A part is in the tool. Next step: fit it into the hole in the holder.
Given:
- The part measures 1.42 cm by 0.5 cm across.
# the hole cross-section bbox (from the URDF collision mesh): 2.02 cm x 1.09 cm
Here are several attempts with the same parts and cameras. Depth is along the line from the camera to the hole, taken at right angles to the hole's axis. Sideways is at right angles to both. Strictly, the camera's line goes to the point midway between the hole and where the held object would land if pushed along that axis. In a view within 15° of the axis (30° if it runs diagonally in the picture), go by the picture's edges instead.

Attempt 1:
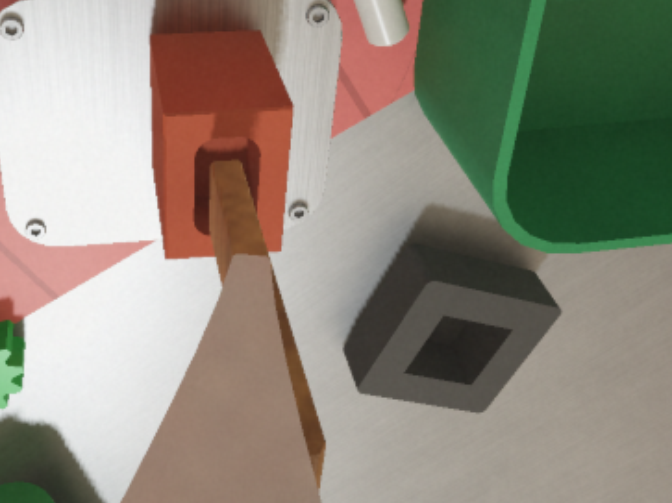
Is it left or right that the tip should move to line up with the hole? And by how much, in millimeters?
1 mm right
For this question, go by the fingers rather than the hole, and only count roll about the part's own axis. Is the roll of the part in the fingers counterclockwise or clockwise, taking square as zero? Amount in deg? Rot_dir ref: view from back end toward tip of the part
0°
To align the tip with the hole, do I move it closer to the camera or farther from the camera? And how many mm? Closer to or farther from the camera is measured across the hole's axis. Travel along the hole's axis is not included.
1 mm farther
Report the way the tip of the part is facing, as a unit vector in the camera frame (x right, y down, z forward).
[-0.13, -0.54, 0.84]

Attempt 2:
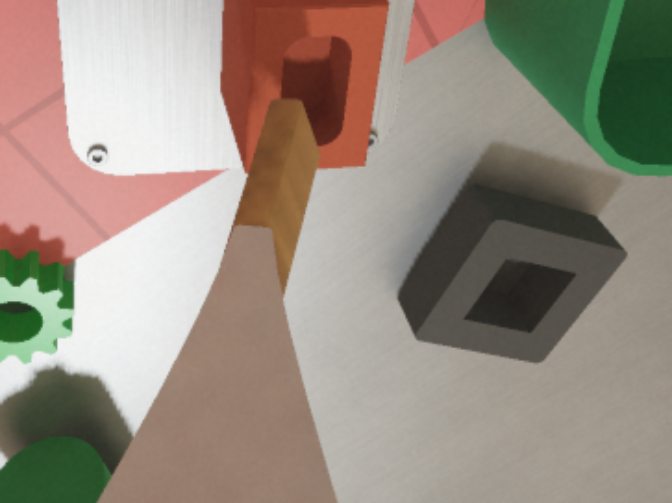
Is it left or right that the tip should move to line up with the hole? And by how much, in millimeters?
4 mm right
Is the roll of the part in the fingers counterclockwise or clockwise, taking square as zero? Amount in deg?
12° counterclockwise
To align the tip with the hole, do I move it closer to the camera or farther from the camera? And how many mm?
2 mm farther
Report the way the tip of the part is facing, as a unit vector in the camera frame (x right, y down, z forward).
[0.29, -0.81, 0.51]
